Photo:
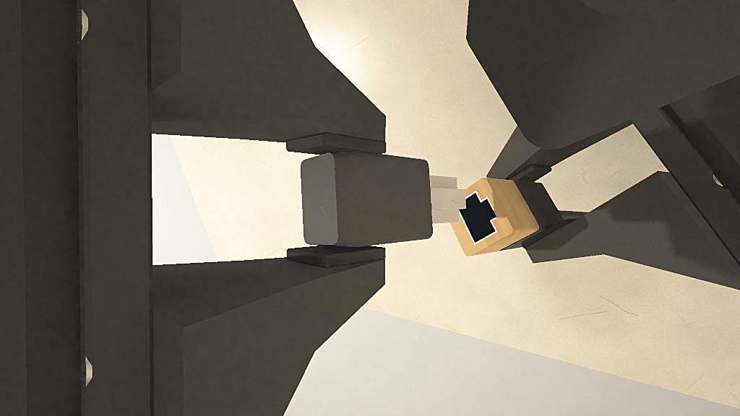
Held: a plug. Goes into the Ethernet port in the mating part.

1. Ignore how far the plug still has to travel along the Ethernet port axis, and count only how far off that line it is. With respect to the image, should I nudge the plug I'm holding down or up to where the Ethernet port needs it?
down
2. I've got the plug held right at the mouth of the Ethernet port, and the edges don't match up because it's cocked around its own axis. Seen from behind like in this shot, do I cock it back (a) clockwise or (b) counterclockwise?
b
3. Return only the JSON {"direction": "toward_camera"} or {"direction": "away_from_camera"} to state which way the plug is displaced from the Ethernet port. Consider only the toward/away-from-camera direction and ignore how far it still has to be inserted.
{"direction": "away_from_camera"}
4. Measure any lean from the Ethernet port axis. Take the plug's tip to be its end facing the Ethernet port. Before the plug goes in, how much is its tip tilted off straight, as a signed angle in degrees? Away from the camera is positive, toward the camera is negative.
+2°
